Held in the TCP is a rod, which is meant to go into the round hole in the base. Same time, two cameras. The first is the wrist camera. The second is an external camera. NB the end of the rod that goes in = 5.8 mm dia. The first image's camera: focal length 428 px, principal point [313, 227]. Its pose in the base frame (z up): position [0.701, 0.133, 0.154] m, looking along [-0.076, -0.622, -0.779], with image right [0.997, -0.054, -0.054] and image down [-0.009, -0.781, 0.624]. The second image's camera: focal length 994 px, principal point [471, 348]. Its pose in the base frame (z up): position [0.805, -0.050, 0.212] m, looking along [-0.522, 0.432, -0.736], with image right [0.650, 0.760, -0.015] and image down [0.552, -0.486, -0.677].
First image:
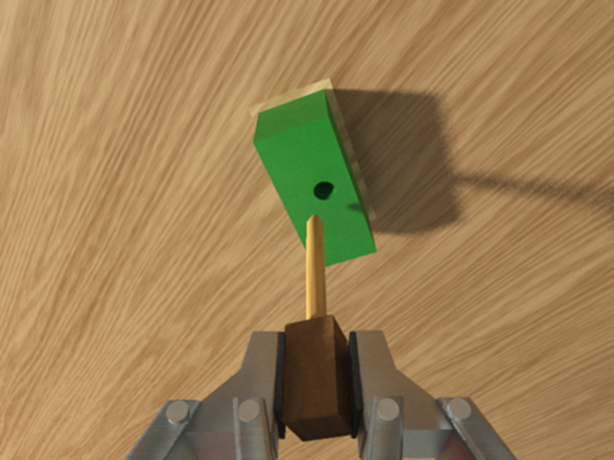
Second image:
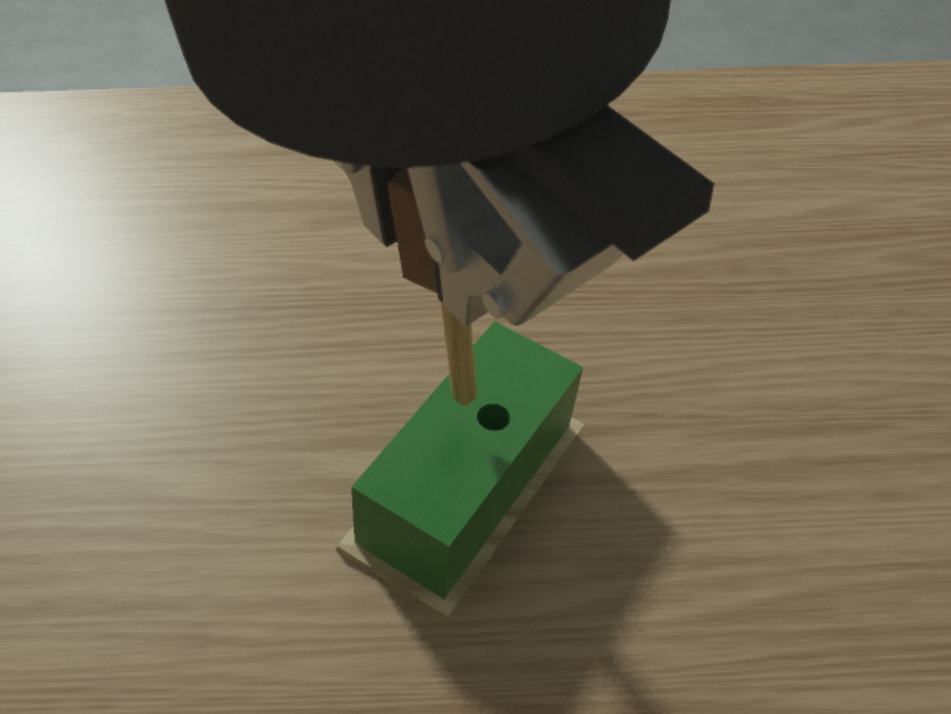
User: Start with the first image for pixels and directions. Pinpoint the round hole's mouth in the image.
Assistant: [324, 191]
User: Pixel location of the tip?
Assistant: [315, 217]
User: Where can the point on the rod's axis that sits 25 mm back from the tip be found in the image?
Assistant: [316, 271]
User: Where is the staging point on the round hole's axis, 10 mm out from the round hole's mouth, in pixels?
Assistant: [325, 206]
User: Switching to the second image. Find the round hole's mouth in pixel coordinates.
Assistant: [493, 417]
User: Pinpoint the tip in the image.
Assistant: [465, 401]
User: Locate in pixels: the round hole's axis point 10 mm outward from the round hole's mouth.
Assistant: [497, 391]
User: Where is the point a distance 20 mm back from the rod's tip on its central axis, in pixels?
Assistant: [459, 350]
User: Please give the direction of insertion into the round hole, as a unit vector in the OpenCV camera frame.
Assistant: [-0.06, 0.64, 0.77]
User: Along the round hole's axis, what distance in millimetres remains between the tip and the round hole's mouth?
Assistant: 7 mm
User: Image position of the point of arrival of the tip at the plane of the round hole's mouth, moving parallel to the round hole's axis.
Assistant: [463, 419]
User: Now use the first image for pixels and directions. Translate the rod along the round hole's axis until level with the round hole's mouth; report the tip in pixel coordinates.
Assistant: [314, 205]
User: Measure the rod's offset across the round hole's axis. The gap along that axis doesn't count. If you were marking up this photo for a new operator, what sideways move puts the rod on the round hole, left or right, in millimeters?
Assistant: Right, 4 mm
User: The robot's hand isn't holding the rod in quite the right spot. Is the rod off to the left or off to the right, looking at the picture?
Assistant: It's off to the left.
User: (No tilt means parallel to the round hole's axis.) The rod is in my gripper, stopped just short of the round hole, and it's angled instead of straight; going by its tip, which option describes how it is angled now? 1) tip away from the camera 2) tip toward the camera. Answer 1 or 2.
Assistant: 2
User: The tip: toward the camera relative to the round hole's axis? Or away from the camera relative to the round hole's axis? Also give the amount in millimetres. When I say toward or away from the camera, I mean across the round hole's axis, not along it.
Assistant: 6 mm away
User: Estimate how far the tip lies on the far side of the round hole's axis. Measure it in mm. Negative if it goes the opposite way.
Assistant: 6
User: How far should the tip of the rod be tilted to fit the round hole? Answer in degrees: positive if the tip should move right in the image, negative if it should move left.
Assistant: -2°
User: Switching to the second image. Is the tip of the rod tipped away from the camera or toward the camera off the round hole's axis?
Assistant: away
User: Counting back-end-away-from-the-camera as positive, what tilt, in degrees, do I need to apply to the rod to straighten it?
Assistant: 4 degrees
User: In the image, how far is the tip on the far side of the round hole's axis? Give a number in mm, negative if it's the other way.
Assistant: -2
